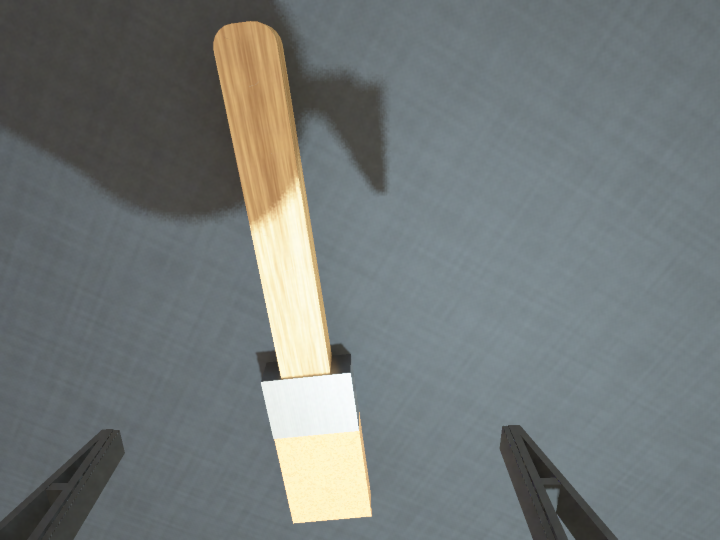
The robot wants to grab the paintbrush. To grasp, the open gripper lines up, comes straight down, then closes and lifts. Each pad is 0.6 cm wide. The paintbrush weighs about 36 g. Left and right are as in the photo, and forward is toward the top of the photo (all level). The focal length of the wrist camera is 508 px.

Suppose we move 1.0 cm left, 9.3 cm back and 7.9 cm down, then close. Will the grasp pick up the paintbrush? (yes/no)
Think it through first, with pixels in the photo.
Open fingertips: [219, 487] and [403, 485]
Their height above the table: 0.6 cm
Way in: clear.
The fingers overlap it by 0.6 cm from their tips.
Width at the pads: 3.3 cm
Once gripped, the pads press on it head-on.
Weight: about 36 g
Center of mass: [303, 344], 6.9 cm horizontally from the middle of where it's gripped
The pads can hold that.
Answer: yes

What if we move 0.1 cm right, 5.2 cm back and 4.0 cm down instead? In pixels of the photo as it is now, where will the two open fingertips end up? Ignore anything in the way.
[208, 484] and [452, 481]

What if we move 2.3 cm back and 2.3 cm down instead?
[175, 451] and [468, 448]

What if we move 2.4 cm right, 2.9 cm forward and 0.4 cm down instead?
[228, 303] and [635, 299]

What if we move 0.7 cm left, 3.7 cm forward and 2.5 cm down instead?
[110, 228] and [457, 224]

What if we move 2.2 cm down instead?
[161, 379] and [476, 375]

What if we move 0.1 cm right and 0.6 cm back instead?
[134, 463] and [503, 459]

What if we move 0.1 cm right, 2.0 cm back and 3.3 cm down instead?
[191, 416] and [466, 413]
